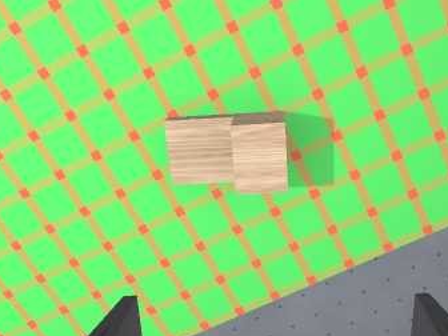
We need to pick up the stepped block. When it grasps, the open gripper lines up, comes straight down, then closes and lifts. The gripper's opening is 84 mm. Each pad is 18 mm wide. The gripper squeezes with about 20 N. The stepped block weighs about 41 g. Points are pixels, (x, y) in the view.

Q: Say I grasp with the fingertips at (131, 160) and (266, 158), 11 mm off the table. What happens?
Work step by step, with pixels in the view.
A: Way in: a finger hits the stepped block at (272, 185).
Answer: A finger hits the stepped block on the way in.
